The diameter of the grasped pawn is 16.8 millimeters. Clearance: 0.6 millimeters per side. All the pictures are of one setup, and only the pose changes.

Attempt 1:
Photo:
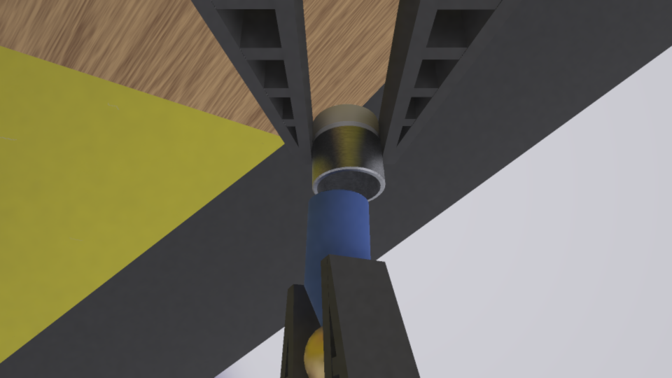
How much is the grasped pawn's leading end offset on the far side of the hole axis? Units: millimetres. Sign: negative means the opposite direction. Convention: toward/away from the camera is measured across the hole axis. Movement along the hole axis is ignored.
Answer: 1
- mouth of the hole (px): (348, 188)

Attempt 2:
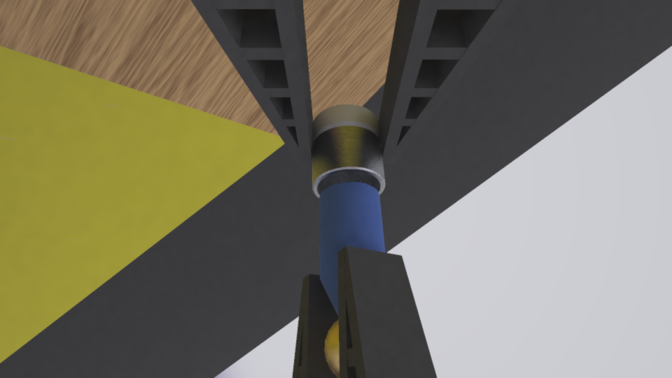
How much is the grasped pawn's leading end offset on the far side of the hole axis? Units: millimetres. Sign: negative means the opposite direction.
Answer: 0
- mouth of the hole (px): (348, 188)

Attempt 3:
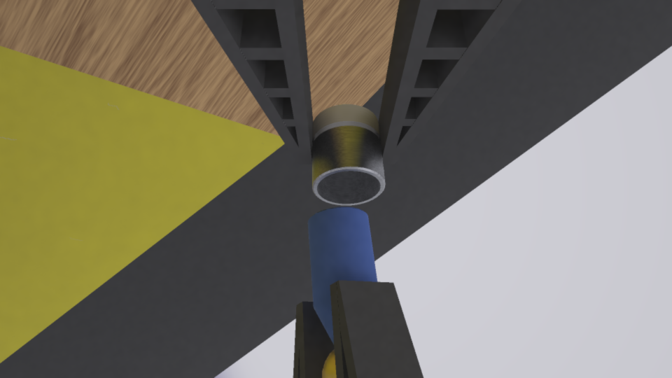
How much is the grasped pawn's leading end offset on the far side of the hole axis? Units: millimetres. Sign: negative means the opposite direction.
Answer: 3
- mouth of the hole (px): (348, 188)

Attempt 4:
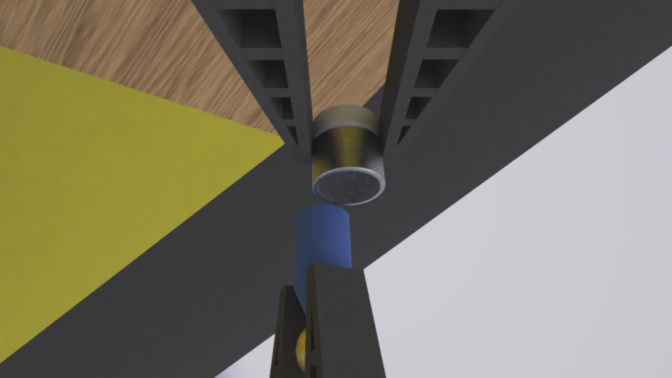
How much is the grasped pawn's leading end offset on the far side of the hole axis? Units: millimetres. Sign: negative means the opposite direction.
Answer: 16
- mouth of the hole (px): (348, 188)

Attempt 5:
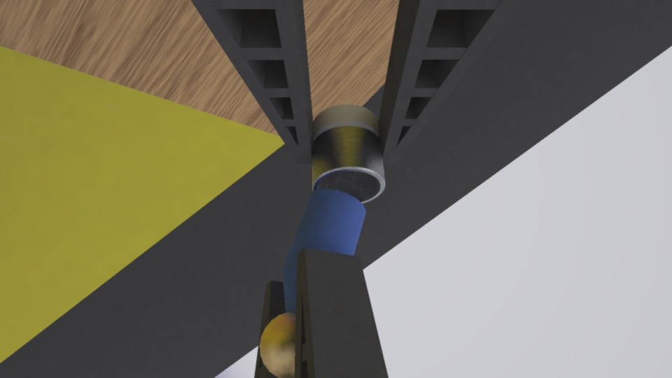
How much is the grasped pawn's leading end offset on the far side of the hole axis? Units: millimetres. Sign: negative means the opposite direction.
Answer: 4
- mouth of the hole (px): (348, 188)

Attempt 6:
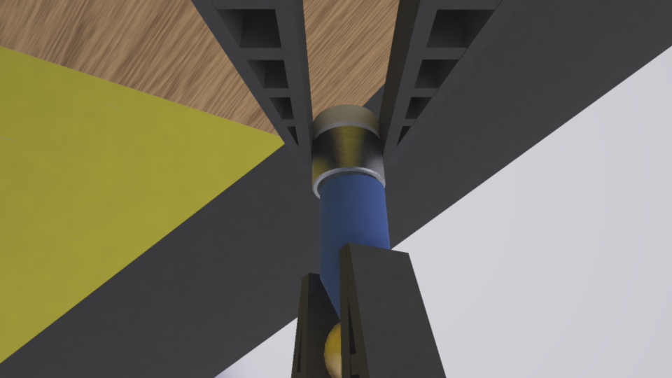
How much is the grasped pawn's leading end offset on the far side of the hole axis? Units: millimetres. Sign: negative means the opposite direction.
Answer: -7
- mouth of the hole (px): (348, 188)

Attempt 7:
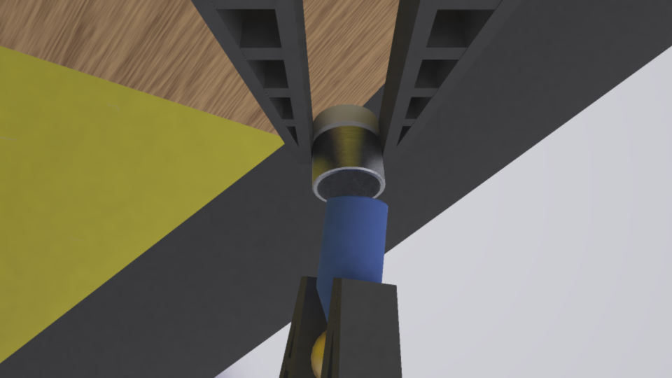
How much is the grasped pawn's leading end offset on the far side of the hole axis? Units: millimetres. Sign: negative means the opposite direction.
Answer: -1
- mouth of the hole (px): (348, 188)

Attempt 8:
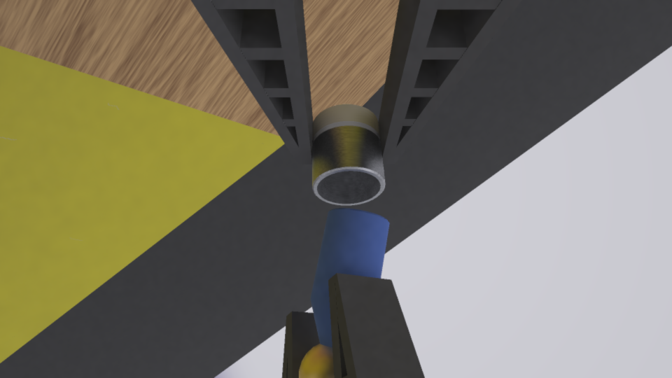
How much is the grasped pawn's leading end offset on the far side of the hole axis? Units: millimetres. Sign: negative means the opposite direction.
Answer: 0
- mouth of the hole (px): (348, 188)
